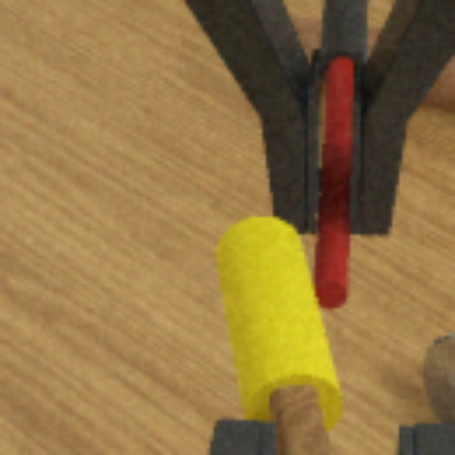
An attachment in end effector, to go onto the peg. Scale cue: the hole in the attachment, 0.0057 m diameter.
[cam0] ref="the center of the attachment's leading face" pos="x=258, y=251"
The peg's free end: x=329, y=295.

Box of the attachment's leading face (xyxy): [215, 215, 301, 286]
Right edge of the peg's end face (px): x=347, y=297
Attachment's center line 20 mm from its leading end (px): x=278, y=341
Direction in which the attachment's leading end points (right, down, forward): [-0.19, -0.68, 0.71]
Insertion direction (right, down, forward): [0.02, -0.72, 0.70]
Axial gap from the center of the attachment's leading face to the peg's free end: 7.1 mm
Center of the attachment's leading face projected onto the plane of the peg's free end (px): x=262, y=221
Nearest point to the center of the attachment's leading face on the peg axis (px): x=328, y=326
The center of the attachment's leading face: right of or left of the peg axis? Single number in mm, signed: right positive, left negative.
-11.1
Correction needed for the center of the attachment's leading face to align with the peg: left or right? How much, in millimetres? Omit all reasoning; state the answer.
11.1 mm right
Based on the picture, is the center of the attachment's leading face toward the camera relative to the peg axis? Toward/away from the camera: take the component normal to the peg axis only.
Yes
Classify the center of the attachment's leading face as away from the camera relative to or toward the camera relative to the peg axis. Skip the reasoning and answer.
Toward
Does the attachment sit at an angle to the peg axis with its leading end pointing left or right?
Left
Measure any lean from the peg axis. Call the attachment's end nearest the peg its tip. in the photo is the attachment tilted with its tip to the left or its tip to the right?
left
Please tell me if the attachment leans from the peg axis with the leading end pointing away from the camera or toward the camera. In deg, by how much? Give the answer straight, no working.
3.2° away
